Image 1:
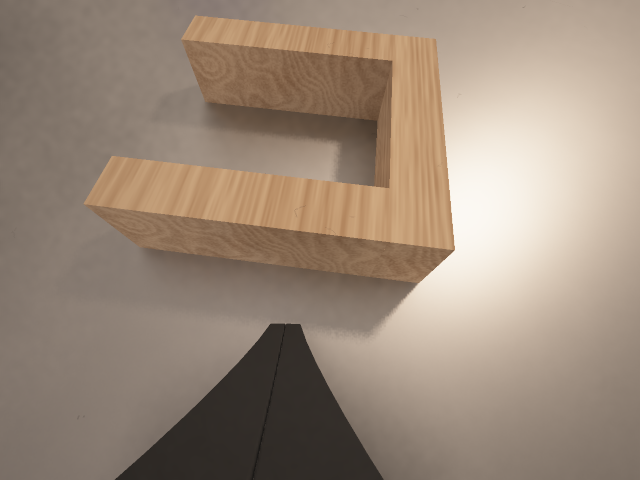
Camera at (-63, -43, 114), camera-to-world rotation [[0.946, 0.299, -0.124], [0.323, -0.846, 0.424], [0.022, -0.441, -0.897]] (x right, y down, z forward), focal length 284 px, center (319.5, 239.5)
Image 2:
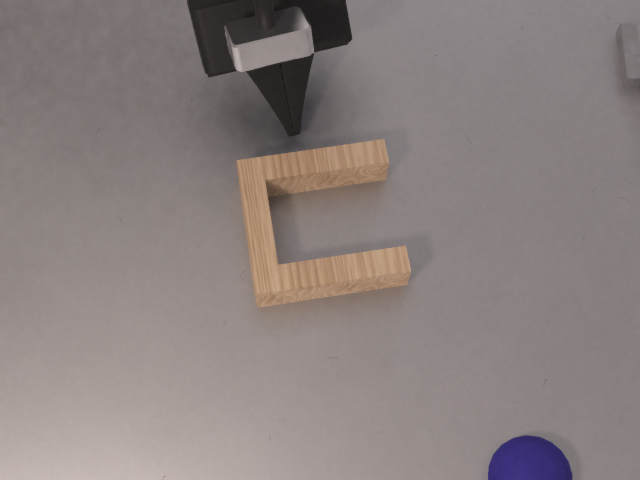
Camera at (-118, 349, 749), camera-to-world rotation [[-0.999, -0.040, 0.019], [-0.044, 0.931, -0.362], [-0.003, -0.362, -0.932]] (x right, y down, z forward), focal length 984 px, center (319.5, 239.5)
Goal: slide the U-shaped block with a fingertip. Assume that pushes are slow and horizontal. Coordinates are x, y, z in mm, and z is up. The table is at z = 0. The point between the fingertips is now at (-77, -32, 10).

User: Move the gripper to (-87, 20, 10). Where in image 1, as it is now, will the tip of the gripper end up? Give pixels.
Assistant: (311, 205)

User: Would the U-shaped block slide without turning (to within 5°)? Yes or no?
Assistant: Yes
